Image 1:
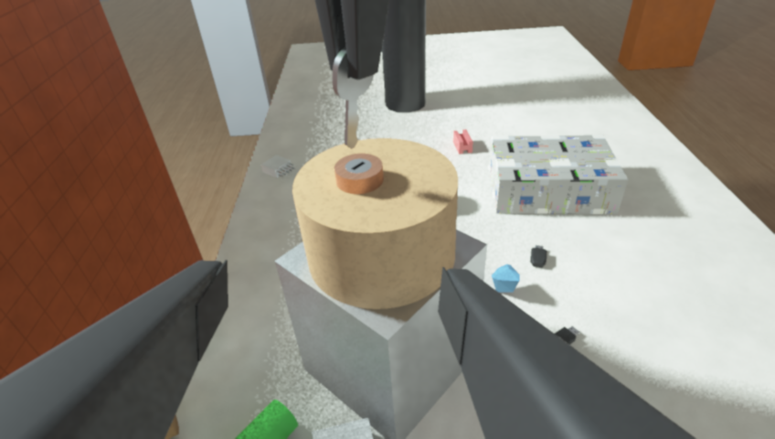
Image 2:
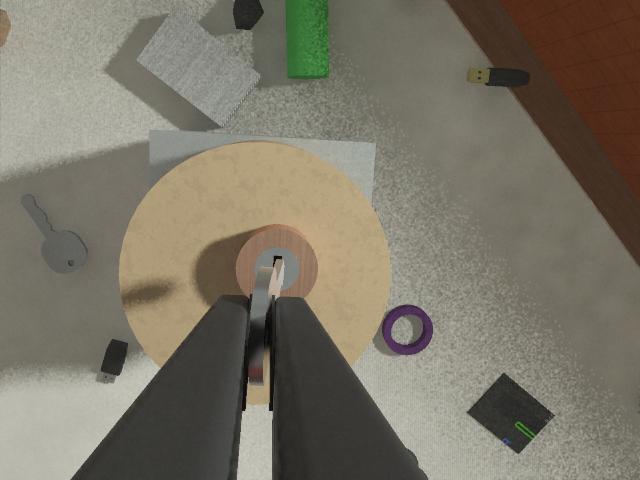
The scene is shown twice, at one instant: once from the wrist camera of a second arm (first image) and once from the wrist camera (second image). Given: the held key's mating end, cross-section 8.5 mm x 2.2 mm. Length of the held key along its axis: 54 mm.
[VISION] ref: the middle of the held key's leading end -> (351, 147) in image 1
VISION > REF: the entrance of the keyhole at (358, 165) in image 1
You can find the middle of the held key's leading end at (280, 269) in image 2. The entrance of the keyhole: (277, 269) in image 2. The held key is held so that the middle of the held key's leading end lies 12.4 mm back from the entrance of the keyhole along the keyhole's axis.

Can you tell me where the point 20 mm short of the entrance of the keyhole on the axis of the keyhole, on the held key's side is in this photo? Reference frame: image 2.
(278, 285)

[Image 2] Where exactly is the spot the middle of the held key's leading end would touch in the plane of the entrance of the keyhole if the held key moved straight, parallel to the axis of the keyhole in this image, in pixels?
(279, 260)

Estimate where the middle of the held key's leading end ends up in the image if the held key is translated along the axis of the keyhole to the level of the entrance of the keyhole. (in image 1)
(353, 167)

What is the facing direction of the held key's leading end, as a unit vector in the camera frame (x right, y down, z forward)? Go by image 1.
[-0.08, 0.77, 0.63]

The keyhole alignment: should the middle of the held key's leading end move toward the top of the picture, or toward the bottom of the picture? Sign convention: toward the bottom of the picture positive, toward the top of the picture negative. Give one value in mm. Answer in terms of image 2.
+2.8

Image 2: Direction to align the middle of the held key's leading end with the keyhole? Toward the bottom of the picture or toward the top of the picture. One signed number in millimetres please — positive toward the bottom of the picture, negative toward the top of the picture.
+2.8

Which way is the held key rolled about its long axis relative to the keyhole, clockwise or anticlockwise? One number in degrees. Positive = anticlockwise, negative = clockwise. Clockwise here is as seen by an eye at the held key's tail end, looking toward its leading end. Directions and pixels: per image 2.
0.0

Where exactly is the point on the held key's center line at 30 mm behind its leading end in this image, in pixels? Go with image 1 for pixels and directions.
(353, 94)

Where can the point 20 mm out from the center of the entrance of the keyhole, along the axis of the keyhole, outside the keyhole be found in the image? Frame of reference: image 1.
(354, 133)

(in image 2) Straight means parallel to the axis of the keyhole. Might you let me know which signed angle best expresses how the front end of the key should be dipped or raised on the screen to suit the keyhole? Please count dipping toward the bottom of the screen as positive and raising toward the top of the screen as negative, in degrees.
+4.0°

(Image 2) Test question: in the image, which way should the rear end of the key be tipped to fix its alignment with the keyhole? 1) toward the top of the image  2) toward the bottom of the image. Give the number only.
1

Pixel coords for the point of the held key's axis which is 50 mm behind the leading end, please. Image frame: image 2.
(258, 341)

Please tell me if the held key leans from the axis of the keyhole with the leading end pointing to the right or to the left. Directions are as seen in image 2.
Right

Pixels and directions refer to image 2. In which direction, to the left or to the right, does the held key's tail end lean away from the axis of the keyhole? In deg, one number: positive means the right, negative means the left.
-6.5

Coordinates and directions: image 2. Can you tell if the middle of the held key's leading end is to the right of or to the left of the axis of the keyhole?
Right
